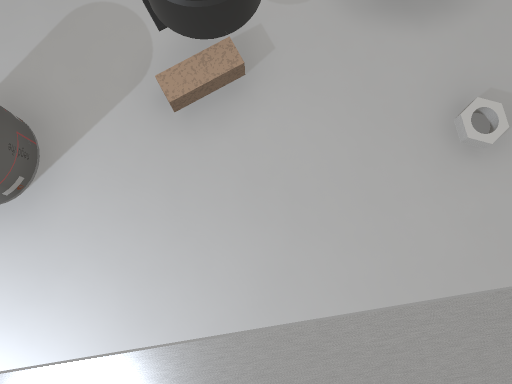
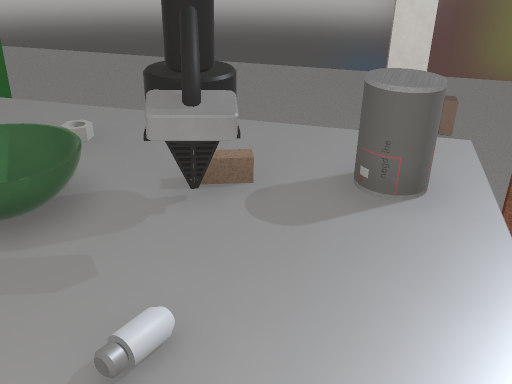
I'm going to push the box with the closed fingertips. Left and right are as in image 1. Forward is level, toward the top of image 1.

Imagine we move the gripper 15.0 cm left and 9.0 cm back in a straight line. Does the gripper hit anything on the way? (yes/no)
yes
